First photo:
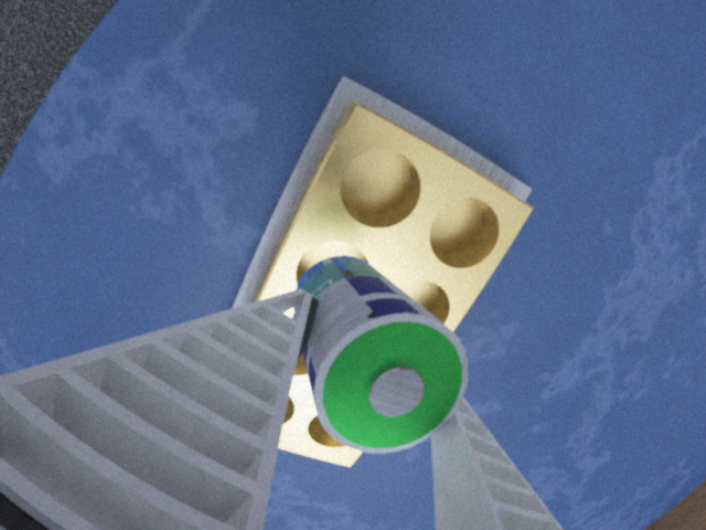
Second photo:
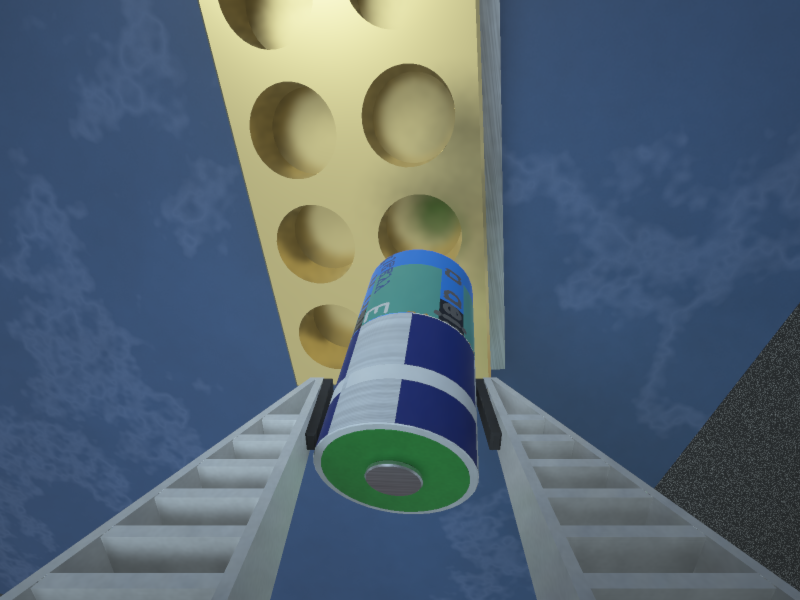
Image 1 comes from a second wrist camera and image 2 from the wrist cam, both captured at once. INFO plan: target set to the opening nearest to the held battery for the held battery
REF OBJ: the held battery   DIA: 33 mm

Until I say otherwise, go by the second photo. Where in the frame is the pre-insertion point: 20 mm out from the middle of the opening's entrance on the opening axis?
(414,251)
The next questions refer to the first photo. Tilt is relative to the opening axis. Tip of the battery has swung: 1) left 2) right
1
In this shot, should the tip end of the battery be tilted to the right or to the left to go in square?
It should be tilted to the right.
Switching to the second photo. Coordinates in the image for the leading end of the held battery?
(420,294)
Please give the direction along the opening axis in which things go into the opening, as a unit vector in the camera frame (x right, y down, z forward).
[0.12, -0.40, 0.91]
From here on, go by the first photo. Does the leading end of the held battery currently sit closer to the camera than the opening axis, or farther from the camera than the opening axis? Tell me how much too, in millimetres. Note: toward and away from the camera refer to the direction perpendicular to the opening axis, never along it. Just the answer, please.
8.9 mm closer
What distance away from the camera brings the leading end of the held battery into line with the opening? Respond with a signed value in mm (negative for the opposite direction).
8.9
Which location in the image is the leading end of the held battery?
(341,302)
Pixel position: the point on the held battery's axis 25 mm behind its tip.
(356,328)
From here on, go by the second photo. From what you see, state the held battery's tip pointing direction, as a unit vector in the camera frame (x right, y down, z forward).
[0.12, -0.60, 0.79]
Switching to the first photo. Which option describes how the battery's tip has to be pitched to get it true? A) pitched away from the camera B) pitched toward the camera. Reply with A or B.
B
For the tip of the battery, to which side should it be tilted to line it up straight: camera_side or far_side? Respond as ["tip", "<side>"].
["tip", "camera_side"]
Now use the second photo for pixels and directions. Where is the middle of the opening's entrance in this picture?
(419,237)
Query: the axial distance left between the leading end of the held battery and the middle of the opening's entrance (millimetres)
39.7
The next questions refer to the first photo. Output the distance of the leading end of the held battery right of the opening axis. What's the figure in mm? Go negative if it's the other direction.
2.0
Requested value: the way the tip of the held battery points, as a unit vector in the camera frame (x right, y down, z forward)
[-0.26, -0.19, 0.95]
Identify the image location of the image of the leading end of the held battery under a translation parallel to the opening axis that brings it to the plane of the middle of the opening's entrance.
(336,257)
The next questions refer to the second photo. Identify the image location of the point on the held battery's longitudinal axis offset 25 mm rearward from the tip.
(412,348)
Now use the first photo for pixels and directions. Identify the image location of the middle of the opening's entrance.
(333,276)
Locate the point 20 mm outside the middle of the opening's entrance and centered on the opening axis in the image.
(335,298)
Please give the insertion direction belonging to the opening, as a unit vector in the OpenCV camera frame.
[-0.13, -0.39, 0.91]
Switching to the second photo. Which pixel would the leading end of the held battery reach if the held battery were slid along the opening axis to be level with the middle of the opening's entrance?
(428,257)
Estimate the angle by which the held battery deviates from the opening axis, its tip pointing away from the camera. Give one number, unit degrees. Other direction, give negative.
-13
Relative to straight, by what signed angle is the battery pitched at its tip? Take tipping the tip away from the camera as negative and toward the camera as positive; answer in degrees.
+13°
